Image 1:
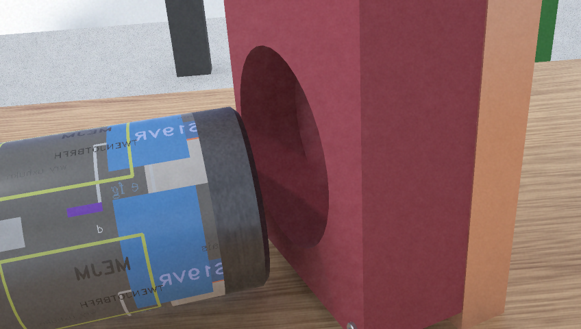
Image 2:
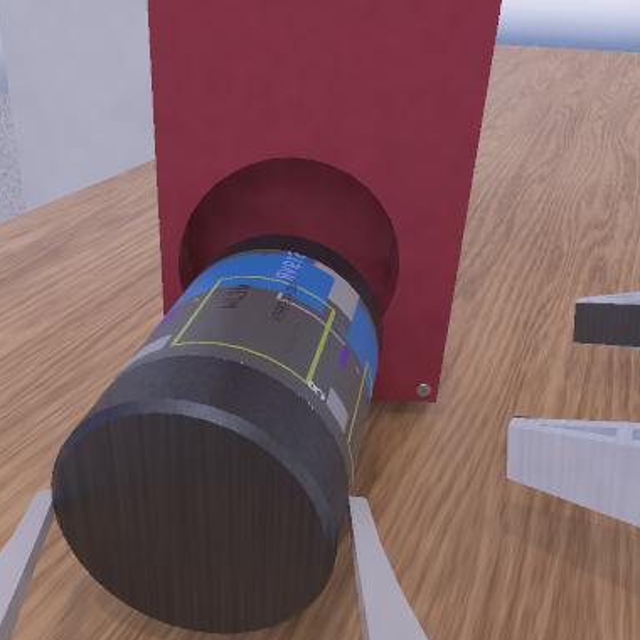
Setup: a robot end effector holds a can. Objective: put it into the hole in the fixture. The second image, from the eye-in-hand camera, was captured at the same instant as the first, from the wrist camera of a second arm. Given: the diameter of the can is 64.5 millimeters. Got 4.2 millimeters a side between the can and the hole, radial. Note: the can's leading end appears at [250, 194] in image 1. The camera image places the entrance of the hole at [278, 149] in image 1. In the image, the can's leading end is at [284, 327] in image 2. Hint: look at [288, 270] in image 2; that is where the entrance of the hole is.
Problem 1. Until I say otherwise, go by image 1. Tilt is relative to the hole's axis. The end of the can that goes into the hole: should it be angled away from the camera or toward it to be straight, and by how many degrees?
Away from the camera, 10°
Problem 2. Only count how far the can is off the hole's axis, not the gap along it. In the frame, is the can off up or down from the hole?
down
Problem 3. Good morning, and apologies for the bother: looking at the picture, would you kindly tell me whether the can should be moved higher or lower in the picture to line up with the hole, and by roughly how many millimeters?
Higher, by 13.1 mm
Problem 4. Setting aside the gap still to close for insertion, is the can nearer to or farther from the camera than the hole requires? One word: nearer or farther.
farther
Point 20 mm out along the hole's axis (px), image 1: [225, 162]
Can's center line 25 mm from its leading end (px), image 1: [180, 208]
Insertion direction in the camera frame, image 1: [0.90, -0.24, 0.36]
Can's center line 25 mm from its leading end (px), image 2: [267, 363]
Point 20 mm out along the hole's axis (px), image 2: [287, 294]
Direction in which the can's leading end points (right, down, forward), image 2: [0.24, -0.51, 0.83]
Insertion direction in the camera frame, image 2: [0.05, -0.52, 0.85]
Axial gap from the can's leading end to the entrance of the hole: 12.2 mm
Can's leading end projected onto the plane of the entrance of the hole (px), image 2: [284, 312]
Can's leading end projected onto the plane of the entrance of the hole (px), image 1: [281, 186]
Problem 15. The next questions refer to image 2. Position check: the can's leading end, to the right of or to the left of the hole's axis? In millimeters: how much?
1.0 mm left
